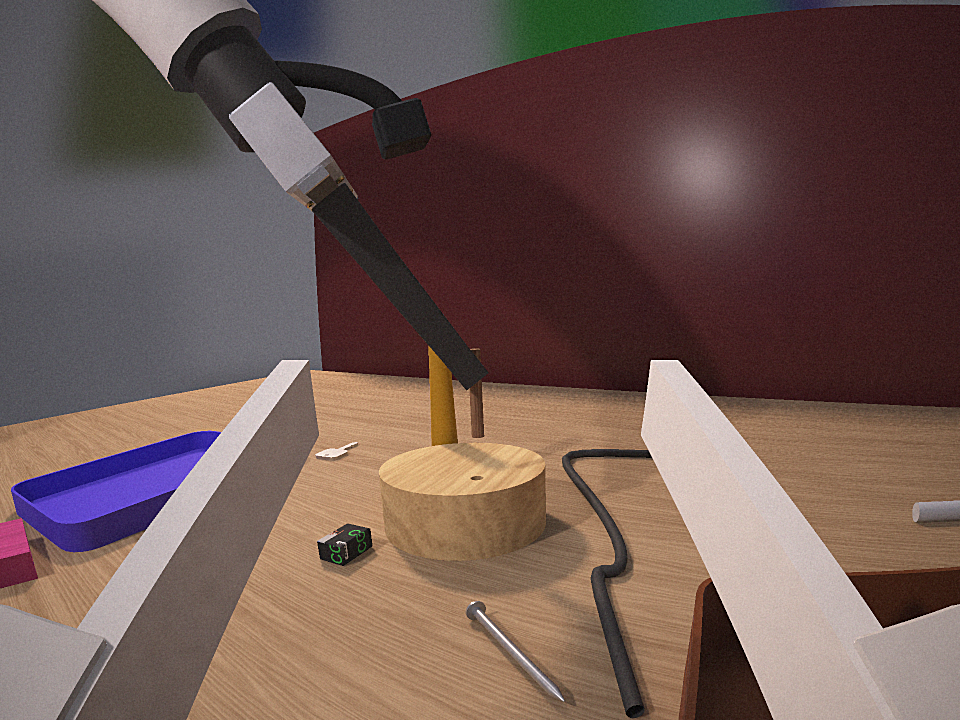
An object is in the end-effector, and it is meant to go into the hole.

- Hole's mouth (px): [476, 478]
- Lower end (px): [478, 436]
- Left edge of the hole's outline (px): [470, 478]
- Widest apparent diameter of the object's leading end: 12 px
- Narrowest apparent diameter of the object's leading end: 3 px
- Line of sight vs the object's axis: 75°
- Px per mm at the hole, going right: 1.8
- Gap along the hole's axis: 25 mm
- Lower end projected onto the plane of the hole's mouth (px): [480, 479]
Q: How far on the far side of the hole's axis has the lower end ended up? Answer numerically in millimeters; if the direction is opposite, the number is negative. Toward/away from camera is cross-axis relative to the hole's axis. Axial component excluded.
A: -2
